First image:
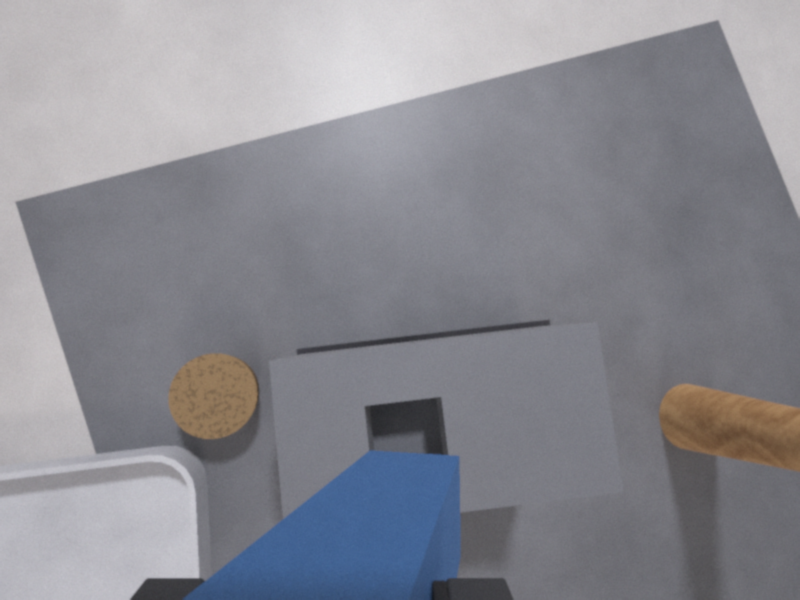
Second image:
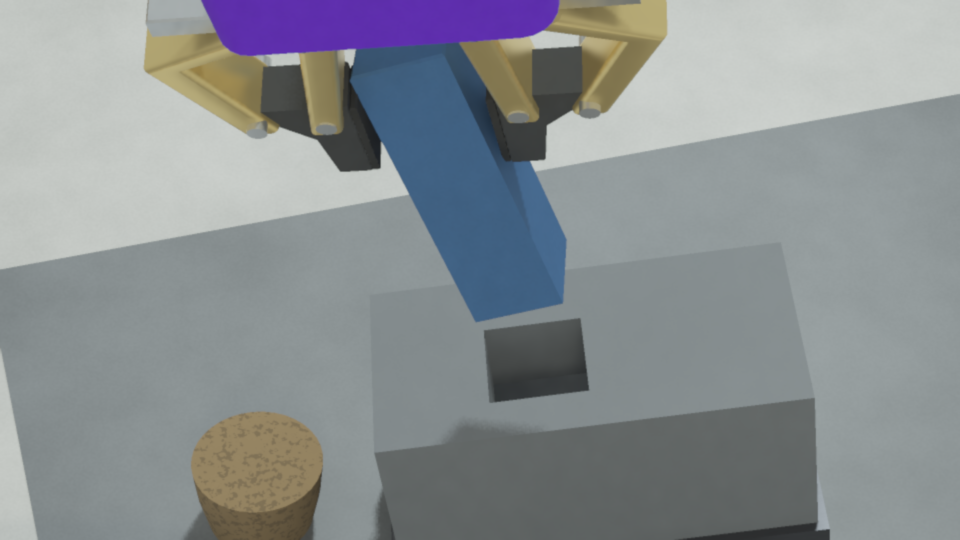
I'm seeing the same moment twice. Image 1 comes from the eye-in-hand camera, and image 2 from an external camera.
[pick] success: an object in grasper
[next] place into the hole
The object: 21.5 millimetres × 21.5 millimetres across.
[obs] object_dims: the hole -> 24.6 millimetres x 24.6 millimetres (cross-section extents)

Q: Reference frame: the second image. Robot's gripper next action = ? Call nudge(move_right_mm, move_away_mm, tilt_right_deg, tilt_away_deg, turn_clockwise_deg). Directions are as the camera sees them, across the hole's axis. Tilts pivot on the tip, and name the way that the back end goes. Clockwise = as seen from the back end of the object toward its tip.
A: nudge(0.2, 5.5, 13, -4, -7)
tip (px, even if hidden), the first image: (414, 500)
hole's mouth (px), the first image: (407, 440)
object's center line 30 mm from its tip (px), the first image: (378, 563)
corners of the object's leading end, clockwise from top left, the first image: (372, 452), (457, 457), (458, 551), (371, 541)
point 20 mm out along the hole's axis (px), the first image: (409, 459)
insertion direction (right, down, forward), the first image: [-0.01, 0.08, 1.00]
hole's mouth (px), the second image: (535, 359)
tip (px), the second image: (522, 282)
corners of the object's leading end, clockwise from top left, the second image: (484, 261), (565, 243), (561, 303), (479, 321)
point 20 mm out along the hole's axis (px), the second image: (526, 304)
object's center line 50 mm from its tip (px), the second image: (445, 126)
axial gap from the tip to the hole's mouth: 0.0331 m
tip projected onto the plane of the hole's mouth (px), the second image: (537, 376)
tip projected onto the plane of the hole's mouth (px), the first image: (409, 458)

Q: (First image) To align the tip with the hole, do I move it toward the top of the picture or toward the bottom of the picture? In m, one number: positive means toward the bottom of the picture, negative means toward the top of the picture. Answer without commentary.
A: -0.0054

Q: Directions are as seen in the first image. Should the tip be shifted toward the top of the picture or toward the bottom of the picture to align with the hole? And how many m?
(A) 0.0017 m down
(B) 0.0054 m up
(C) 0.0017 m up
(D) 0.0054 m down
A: B
